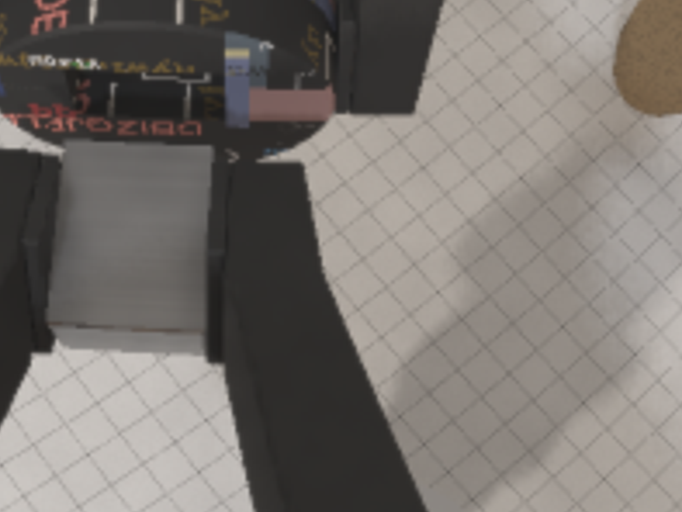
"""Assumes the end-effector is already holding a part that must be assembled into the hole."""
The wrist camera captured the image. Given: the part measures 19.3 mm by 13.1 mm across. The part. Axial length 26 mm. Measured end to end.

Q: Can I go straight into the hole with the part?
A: Yes. It's lined up and straight, so slide it straight in.
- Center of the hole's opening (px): [147, 95]
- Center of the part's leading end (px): [142, 158]
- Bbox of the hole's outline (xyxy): [62, 68, 226, 120]
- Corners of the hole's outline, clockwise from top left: [62, 68], [224, 74], [226, 120], [75, 114]
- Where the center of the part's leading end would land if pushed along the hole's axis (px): [146, 94]
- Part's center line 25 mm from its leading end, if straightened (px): [129, 336]
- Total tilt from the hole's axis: 0°
